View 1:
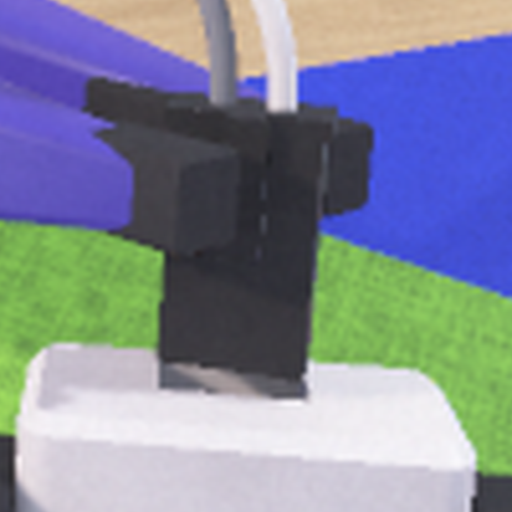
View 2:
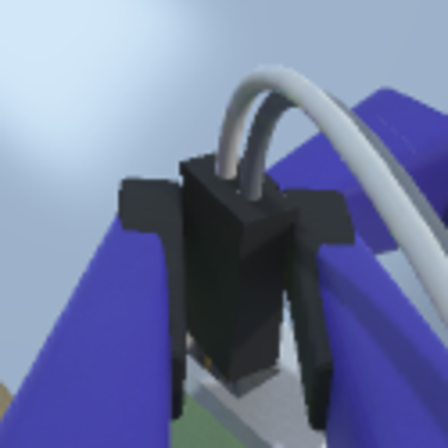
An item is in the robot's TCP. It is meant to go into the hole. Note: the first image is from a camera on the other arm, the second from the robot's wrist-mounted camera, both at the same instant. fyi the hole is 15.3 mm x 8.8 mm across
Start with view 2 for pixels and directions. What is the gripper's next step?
Twist the item 10.7 deg counterclockwise, as seen from its back end. Then guide it straight in.
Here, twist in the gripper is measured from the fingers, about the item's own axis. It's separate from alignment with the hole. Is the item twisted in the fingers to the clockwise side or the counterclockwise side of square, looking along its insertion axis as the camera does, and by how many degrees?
the counterclockwise side, 30.5 degrees
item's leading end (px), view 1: (234, 358)
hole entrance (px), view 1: (232, 378)
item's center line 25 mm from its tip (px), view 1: (251, 123)
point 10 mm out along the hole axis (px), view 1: (239, 286)
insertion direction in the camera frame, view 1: [-0.05, 0.99, 0.15]
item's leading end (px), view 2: (224, 340)
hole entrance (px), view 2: (222, 353)
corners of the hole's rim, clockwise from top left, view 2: (166, 335), (208, 312), (281, 371), (238, 399)
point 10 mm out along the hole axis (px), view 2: (227, 297)
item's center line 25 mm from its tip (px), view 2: (236, 194)
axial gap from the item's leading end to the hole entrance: 2.3 mm
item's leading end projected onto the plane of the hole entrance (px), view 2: (223, 353)
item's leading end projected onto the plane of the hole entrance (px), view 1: (232, 378)
